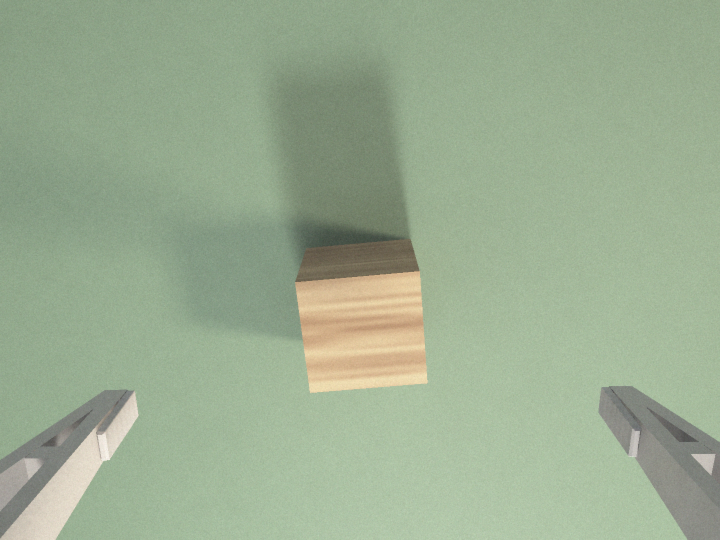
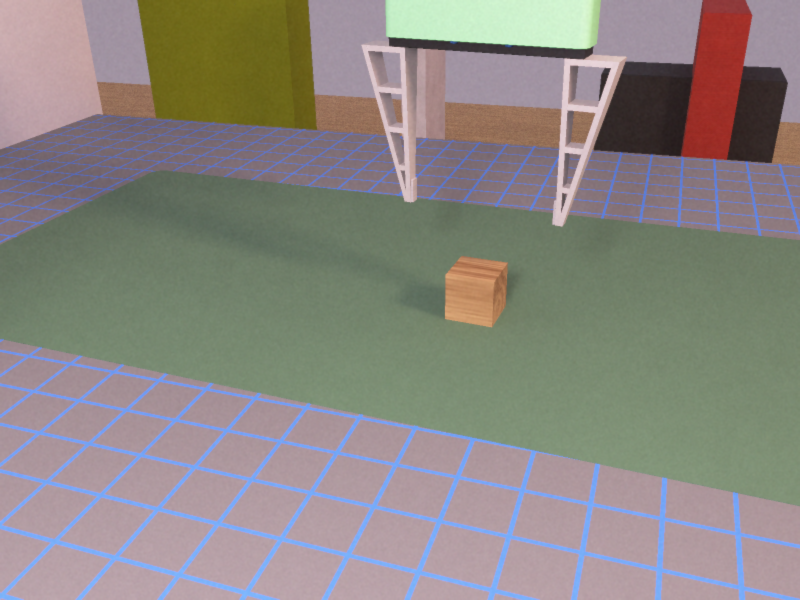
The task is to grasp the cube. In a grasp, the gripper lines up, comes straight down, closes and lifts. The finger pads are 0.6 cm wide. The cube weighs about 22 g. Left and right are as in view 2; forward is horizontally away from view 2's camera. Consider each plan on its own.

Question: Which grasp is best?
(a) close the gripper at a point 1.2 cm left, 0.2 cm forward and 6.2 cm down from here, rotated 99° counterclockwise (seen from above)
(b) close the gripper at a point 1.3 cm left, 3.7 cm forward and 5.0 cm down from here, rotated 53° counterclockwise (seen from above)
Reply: (a)

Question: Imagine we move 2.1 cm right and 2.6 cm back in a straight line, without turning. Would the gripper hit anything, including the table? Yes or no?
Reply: No

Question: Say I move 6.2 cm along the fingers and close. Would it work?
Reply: Yes

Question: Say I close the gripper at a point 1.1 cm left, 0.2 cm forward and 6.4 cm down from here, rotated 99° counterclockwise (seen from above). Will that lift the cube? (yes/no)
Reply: yes

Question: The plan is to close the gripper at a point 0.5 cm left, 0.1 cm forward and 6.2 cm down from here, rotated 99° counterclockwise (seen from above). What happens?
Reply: It's held firmly, and lifts cleanly.

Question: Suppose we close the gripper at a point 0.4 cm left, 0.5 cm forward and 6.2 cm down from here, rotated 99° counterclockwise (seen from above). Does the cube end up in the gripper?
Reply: Yes.

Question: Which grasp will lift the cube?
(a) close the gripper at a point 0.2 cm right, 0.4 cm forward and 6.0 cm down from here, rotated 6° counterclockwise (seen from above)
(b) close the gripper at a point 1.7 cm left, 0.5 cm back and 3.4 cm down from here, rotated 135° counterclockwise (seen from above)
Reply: (a)
